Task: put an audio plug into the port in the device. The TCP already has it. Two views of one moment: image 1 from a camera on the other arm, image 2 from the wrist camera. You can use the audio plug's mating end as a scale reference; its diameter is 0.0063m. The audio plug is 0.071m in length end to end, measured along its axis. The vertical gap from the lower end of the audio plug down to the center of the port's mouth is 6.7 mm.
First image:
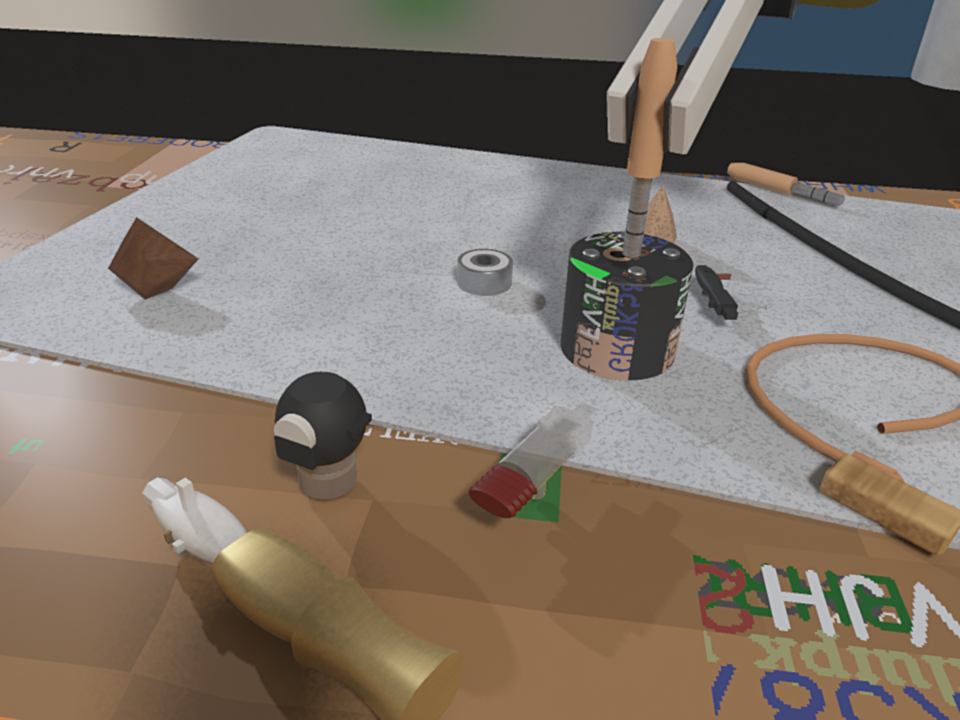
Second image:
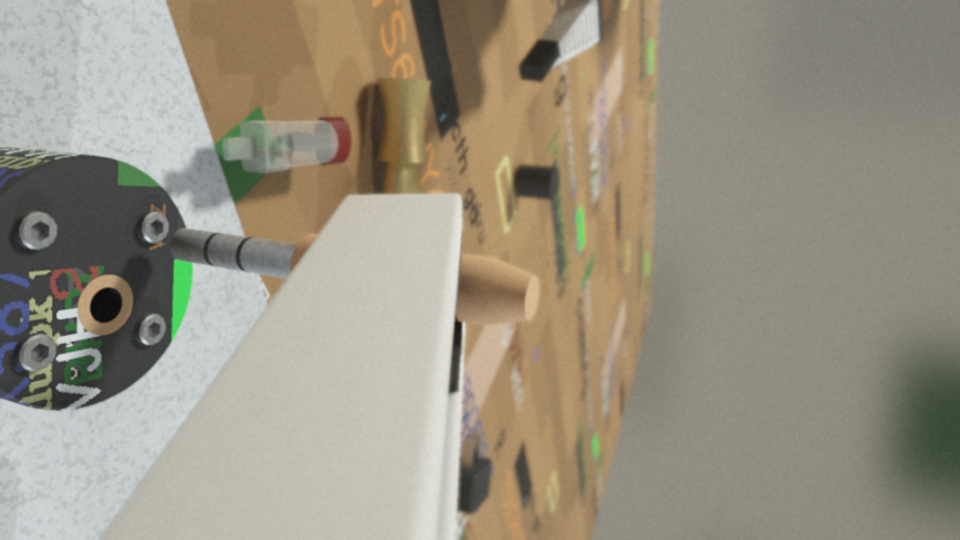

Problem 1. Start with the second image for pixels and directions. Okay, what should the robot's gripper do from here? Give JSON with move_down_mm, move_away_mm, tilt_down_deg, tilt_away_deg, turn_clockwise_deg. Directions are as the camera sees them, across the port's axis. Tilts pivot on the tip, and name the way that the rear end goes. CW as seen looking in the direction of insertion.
{"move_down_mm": 13.6, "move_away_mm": -7.0, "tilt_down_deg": 0, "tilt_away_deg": 0, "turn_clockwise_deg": 0}
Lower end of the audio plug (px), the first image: x=631, y=255
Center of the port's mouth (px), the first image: x=618, y=254
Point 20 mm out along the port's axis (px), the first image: x=625, y=203
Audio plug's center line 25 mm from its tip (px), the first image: x=641, y=187
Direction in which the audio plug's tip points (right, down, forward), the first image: [-0.03, 0.84, 0.55]
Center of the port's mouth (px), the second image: x=106, y=305
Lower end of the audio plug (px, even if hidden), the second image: x=180, y=244
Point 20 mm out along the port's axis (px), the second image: x=189, y=322
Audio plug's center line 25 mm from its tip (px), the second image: x=286, y=260
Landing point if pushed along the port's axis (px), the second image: x=153, y=240
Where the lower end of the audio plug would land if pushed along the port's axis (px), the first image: x=628, y=273
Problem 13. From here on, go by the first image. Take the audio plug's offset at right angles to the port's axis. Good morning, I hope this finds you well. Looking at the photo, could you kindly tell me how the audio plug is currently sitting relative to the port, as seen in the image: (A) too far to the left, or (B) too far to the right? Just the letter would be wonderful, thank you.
B
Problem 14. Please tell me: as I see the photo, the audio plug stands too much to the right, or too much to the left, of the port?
Too much to the right
